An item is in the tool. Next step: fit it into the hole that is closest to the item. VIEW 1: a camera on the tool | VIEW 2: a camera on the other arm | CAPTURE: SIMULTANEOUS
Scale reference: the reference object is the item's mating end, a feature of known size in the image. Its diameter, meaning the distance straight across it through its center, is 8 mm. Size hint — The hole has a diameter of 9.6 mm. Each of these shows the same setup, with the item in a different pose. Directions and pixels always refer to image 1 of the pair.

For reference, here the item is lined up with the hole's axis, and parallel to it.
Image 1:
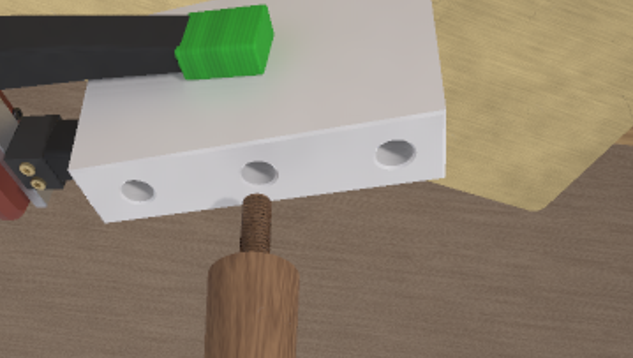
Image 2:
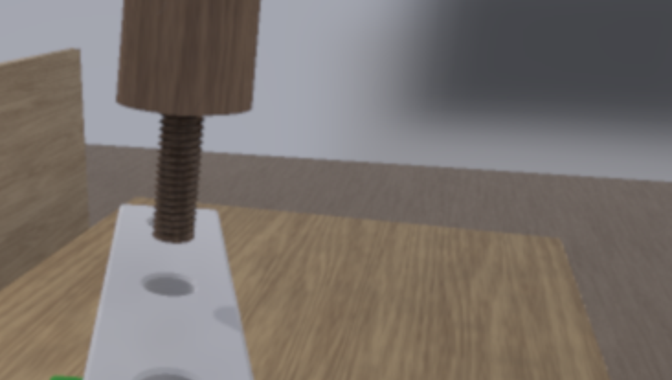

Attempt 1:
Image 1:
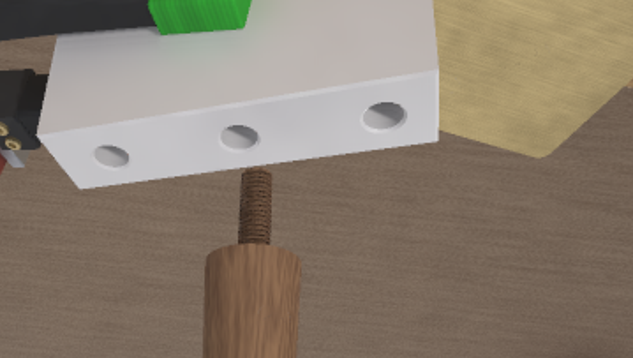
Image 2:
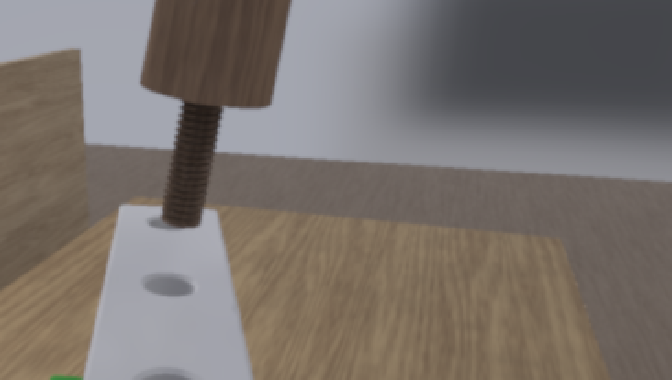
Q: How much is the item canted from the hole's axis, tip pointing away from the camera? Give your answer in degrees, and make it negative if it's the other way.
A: -6.0
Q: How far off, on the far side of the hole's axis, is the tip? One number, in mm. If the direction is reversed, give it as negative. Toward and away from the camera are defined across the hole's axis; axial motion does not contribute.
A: 0
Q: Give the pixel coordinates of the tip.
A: (256, 175)
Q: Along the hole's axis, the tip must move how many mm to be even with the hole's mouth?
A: 11 mm

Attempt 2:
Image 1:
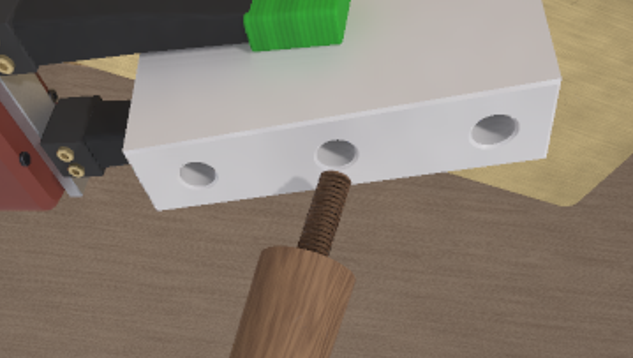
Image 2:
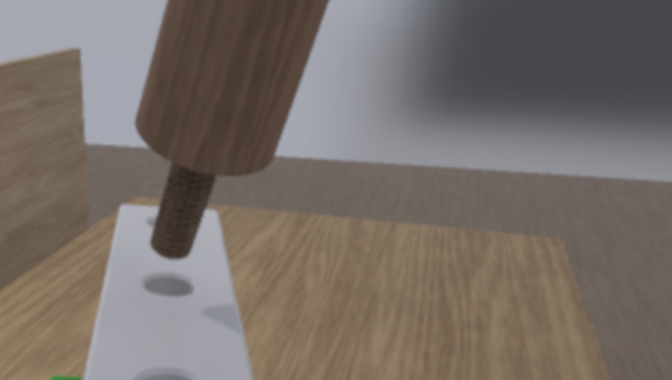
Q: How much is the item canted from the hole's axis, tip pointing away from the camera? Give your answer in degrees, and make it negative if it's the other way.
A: -12.0
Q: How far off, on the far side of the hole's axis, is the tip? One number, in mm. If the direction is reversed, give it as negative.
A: 0
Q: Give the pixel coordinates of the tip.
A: (335, 178)
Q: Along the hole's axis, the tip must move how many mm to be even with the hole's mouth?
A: 8 mm

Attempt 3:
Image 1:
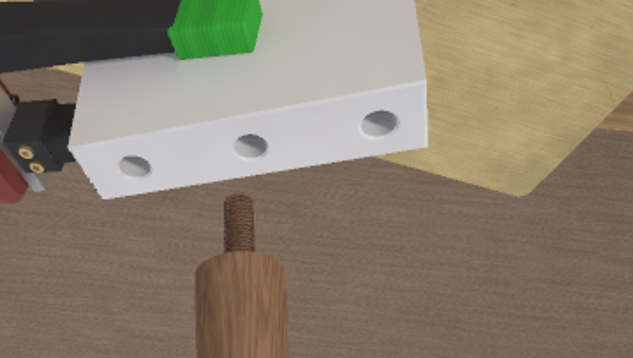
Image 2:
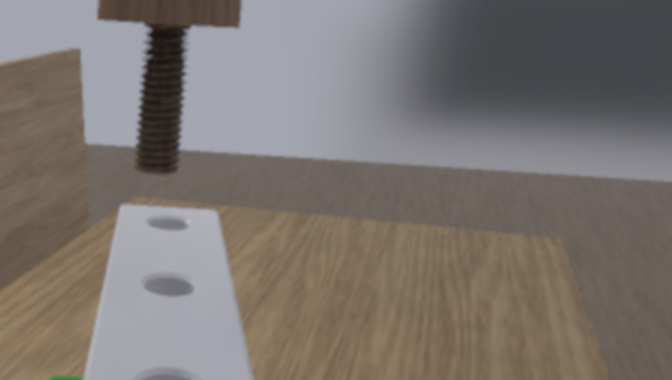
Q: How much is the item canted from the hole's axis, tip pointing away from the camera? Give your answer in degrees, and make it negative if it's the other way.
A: -0.1
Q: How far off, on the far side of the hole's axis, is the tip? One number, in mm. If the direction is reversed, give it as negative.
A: -3
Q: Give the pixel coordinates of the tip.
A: (238, 201)
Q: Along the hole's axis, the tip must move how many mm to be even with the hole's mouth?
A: 22 mm
